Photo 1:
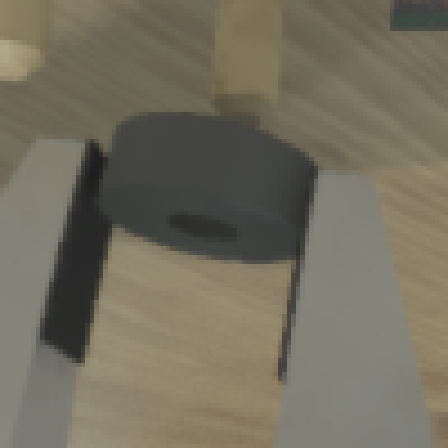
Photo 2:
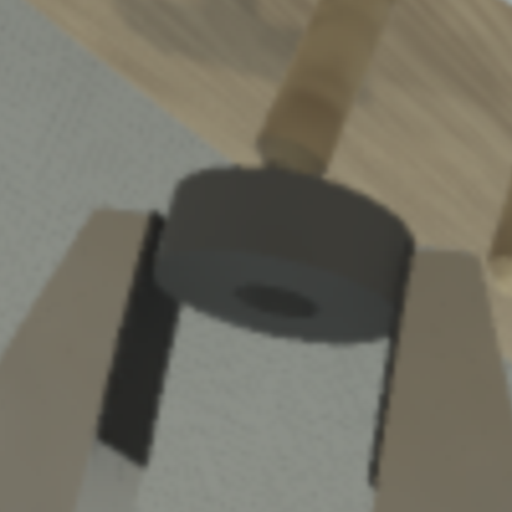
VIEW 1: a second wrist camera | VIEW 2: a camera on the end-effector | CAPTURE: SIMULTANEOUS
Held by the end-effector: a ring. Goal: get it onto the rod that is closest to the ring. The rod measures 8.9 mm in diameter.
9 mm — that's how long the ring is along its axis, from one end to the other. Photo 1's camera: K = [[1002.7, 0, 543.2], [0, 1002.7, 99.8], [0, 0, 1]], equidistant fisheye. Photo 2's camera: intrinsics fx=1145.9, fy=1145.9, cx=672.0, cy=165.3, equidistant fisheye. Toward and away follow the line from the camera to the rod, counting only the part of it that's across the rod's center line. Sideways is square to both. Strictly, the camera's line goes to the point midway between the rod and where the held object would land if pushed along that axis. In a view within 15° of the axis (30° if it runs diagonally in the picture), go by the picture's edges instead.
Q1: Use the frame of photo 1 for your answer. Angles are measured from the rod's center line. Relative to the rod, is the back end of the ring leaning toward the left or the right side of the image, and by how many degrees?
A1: Toward the left side, 8.2 degrees

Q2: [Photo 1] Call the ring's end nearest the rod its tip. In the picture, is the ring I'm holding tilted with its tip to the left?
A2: No

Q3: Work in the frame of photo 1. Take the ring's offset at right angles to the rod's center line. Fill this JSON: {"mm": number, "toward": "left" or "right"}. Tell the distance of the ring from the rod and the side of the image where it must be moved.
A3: {"mm": 3, "toward": "right"}

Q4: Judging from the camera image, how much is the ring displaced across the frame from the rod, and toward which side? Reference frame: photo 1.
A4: 3 mm toward the left

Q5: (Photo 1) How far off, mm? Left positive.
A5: 3 mm
